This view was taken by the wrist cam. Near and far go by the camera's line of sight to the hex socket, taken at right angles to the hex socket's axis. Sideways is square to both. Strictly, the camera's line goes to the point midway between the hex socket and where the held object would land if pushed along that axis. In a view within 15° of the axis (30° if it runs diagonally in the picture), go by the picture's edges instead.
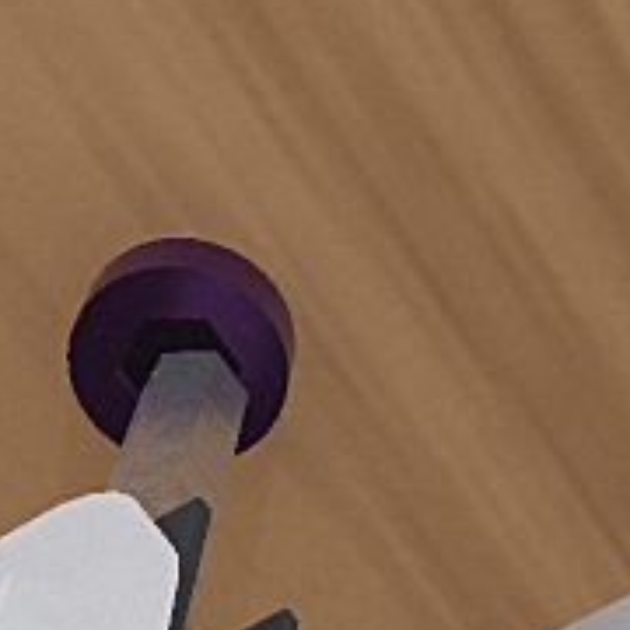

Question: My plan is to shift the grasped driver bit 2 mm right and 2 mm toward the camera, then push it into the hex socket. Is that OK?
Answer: No. That move goes the wrong way. Shift the grasped driver bit 2 mm left and 2 mm toward the camera. Then guide it straight in.
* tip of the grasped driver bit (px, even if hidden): (195, 392)
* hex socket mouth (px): (178, 369)
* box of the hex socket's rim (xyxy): [122, 322, 234, 415]
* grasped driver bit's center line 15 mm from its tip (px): (172, 468)
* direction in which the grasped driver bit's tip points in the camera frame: [-0.06, -0.50, 0.86]
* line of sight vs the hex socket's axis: 26°
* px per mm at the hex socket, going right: 11.6
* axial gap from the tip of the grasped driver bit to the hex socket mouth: 0 mm
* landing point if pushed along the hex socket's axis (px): (195, 391)
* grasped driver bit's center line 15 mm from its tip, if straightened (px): (172, 471)
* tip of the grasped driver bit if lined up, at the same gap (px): (178, 370)
